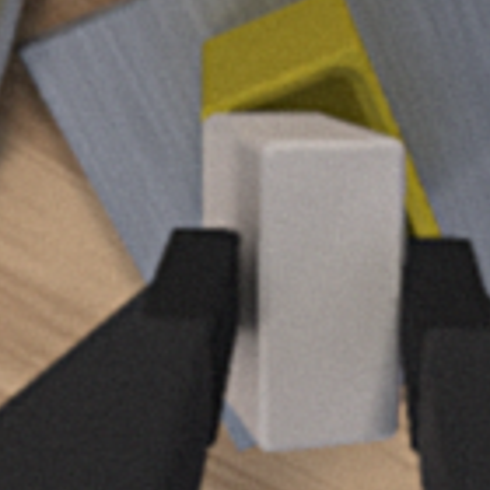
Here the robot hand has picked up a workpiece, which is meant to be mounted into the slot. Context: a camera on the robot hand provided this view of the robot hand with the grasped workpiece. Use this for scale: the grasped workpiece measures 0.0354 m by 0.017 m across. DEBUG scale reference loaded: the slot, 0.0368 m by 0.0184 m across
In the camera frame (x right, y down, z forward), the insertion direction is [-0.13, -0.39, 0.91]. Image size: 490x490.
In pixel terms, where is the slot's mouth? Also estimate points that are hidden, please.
(336, 205)
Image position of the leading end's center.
(262, 241)
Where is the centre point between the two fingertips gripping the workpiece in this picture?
(320, 285)
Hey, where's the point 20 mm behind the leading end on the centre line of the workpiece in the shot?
(303, 273)
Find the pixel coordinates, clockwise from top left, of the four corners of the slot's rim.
(228, 123), (348, 73), (436, 281), (326, 326)
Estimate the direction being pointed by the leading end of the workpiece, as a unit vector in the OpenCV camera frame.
[-0.34, -0.13, 0.93]
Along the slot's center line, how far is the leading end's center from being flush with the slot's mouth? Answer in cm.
1.21 cm
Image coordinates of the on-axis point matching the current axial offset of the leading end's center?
(345, 242)
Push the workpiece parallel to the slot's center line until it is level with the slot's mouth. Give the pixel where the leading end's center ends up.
(258, 203)
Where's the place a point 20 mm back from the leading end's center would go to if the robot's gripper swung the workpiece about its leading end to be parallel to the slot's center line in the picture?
(269, 316)
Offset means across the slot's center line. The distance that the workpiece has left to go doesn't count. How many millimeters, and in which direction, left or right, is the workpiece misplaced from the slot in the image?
11.2 mm, left
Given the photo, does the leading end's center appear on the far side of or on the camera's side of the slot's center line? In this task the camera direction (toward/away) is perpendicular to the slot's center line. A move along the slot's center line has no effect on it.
camera's side
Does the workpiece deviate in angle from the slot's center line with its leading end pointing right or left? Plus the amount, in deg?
14° left
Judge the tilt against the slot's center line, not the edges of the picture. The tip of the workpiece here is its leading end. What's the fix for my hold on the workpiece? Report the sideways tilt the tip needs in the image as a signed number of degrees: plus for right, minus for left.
14°
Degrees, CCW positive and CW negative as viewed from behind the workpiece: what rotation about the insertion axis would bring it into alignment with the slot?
26°
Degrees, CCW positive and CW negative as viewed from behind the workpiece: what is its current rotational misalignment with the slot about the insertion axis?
-26°
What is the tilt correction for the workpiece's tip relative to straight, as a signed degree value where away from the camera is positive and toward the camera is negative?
-13°
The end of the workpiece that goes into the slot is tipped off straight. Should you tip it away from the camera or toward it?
toward
